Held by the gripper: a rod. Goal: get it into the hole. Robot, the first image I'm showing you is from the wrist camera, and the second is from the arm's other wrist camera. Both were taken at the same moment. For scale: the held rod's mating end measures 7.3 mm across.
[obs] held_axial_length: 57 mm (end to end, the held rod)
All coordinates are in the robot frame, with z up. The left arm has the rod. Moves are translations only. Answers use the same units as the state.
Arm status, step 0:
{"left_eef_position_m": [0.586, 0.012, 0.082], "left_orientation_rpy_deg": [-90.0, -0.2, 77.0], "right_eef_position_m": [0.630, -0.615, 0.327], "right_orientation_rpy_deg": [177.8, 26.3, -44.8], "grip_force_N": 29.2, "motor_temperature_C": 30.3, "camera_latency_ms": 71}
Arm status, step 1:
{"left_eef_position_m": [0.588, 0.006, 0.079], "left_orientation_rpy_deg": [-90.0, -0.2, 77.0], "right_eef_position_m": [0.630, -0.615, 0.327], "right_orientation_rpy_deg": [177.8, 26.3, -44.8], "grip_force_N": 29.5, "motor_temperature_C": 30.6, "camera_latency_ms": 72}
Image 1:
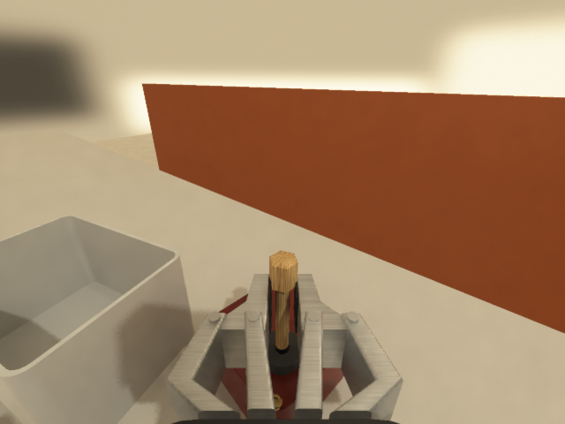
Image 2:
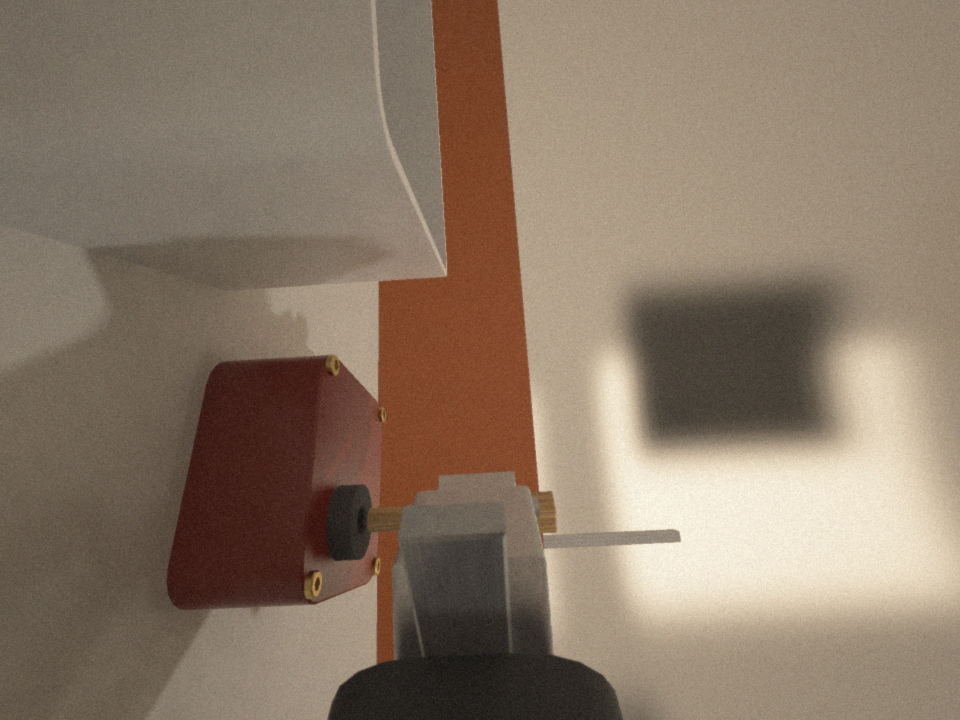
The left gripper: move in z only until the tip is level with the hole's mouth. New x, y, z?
[0.588, 0.006, 0.076]

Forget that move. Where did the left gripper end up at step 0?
[0.586, 0.012, 0.082]

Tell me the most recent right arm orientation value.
[177.8, 26.3, -44.8]
